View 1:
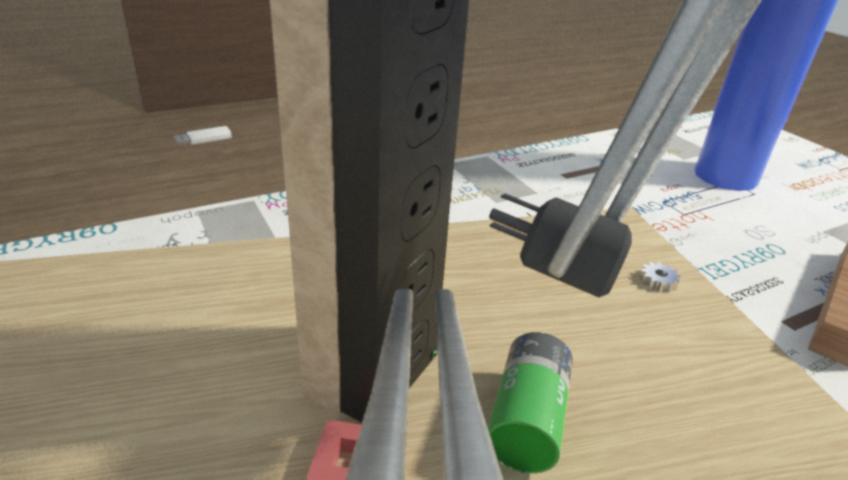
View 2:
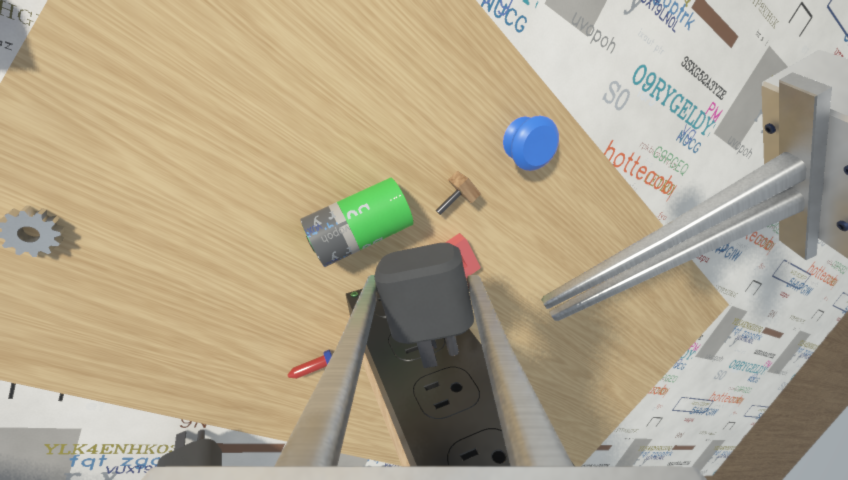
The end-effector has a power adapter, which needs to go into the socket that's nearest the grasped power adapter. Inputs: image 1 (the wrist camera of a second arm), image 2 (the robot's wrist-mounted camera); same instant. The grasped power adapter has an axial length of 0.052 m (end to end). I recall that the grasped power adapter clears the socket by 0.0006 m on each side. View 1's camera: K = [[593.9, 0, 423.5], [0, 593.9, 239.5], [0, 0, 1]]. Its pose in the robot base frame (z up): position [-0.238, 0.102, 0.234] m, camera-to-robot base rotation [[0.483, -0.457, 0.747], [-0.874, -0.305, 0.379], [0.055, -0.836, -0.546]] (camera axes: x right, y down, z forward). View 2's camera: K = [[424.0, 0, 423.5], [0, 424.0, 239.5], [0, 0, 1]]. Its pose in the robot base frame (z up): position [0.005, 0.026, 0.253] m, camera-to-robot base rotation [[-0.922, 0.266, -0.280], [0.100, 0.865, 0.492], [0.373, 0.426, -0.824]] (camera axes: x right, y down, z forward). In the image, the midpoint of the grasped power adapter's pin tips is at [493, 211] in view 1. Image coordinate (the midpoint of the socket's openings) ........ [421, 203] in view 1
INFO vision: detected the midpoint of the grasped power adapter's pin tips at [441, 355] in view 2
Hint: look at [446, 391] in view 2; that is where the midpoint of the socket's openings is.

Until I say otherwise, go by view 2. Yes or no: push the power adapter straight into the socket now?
No. Swing the power adapter's rear end 7.9° right and 5.9° closer to the camera, pivoting on its tip. Turn it 21.5° counterclockwise, as seen from its rear end. Move the power adapter 1 mm right and 6 mm farther from the camera. Then slide it straight in.
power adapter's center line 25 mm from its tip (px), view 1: [553, 235]
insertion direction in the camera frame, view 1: [-0.86, -0.31, 0.39]
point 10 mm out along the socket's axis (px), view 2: [445, 377]
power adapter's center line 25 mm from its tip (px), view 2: [430, 310]
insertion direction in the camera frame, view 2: [0.08, 0.87, 0.49]
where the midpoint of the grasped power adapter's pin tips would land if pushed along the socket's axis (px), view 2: [445, 401]
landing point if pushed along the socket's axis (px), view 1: [425, 189]
